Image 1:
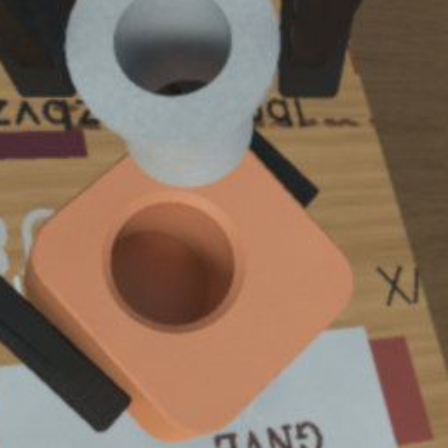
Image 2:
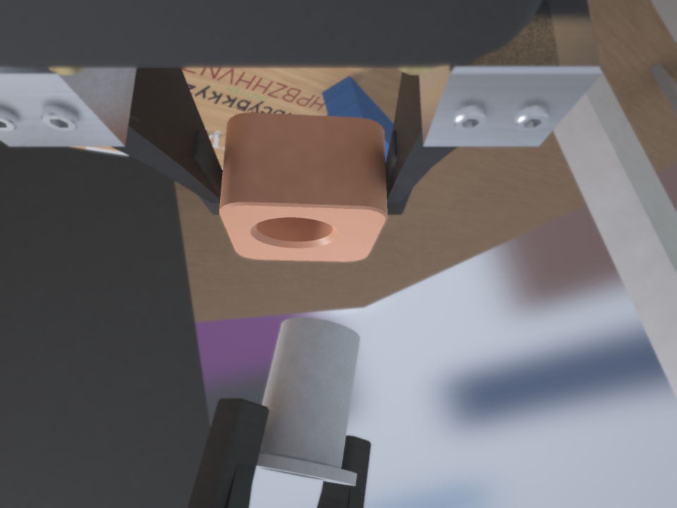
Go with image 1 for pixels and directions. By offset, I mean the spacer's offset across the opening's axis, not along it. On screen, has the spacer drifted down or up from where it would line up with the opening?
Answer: Up

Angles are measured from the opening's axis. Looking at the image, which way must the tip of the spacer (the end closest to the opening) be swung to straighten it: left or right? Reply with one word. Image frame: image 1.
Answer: left

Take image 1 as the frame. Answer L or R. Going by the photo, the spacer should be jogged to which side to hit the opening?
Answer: R

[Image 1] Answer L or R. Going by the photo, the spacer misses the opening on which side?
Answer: L

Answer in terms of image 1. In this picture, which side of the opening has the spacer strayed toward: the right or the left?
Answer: It has strayed toward the left.
